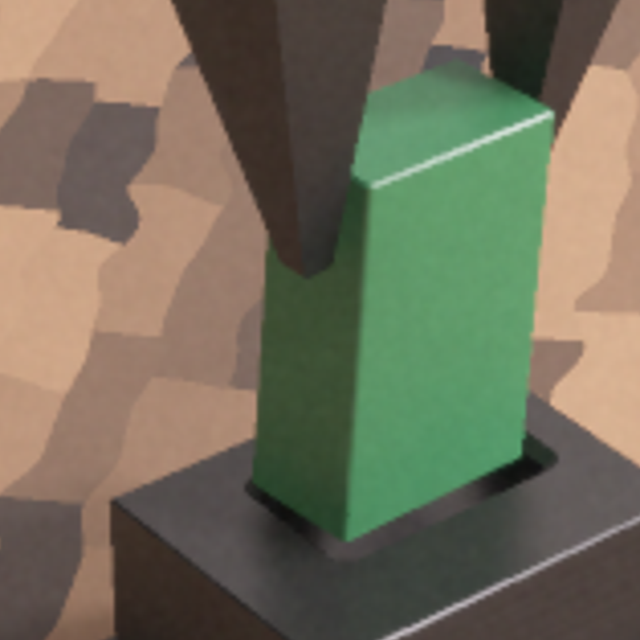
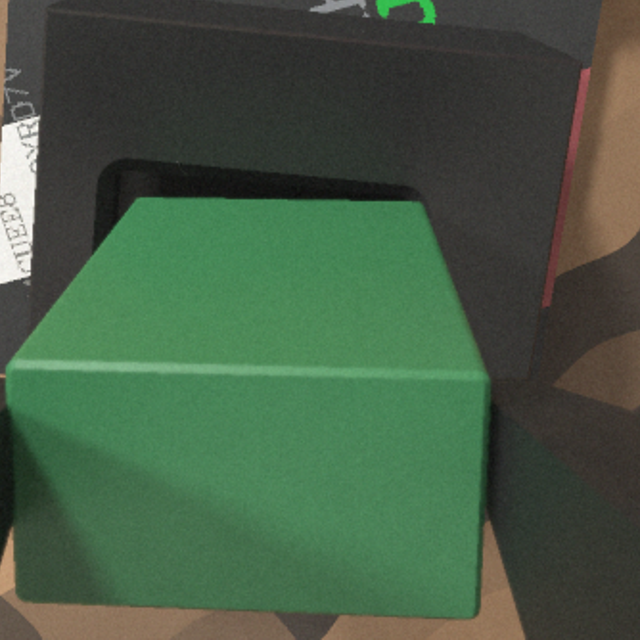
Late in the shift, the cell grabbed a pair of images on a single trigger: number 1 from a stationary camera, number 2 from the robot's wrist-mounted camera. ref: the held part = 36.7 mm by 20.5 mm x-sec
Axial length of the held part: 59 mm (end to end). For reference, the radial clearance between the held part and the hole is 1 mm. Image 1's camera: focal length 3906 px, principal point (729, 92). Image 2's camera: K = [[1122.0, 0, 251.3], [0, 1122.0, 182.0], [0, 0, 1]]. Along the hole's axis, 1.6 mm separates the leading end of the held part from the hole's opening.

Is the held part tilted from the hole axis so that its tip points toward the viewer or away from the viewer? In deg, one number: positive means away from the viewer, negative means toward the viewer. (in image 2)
2.1
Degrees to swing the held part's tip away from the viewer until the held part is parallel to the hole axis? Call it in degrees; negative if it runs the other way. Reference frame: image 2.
-2.1
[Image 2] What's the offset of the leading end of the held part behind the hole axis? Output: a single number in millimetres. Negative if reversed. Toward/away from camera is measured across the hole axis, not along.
0.4
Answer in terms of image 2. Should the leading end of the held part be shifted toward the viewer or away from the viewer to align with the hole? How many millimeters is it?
toward, 0.4 mm
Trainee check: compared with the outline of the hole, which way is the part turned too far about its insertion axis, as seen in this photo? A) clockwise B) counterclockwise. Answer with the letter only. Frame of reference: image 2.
B
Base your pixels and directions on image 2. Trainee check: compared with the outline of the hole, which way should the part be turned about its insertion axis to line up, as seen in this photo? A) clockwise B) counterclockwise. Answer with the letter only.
A
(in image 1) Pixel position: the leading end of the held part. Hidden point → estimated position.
(388, 470)
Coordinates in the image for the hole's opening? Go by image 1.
(402, 472)
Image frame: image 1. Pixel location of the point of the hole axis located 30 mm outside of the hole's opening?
(402, 301)
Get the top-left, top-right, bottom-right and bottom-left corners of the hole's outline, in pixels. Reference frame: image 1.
(252, 485), (457, 394), (550, 459), (344, 555)
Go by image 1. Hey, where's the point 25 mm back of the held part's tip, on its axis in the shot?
(399, 326)
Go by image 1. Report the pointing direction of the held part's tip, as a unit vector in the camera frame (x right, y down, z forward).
[-0.11, 0.88, 0.46]
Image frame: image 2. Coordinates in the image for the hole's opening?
(256, 270)
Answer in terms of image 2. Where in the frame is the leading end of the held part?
(277, 276)
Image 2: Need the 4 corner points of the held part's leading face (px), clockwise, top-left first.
(138, 200), (420, 205), (415, 352), (141, 345)
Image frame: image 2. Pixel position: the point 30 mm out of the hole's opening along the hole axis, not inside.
(256, 361)
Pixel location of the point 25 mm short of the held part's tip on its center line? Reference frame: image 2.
(267, 342)
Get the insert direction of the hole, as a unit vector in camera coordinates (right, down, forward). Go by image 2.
[0.00, -0.23, 0.97]
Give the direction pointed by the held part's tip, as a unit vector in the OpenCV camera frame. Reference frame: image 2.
[0.07, -0.20, 0.98]
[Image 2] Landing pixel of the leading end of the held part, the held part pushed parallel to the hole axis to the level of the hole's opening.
(277, 272)
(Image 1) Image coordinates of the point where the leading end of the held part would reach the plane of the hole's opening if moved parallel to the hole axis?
(388, 479)
